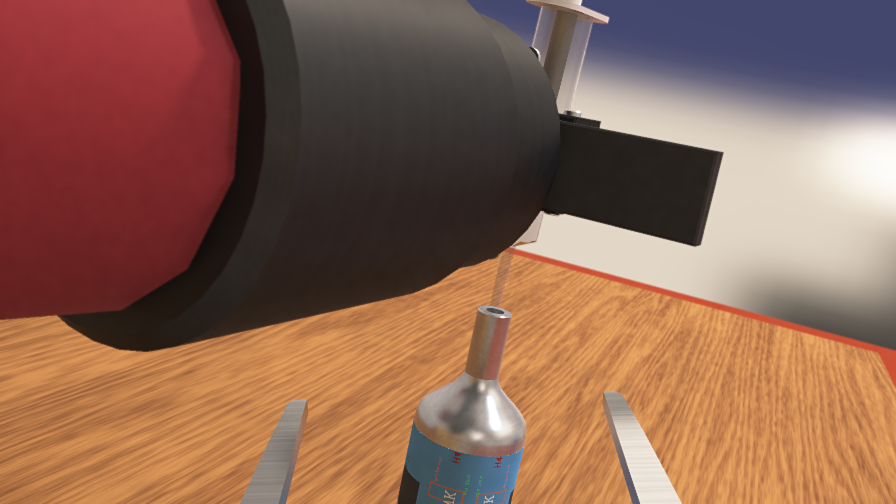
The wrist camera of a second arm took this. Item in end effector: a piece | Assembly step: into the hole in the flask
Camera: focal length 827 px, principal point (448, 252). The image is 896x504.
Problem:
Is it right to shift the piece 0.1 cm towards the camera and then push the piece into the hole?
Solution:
Not yet. That move goes the wrong way. Shift the piece 0.1 cm away from the camera. Then push it straight in.
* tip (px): (494, 305)
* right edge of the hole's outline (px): (504, 312)
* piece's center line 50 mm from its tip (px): (534, 145)
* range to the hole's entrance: 25.6 cm
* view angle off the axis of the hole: 75 deg
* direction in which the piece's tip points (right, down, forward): [-0.22, 0.95, 0.22]
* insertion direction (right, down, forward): [-0.19, 0.96, 0.20]
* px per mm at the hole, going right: 3.3
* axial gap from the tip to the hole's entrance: 0.2 cm
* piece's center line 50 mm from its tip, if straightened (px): (529, 144)
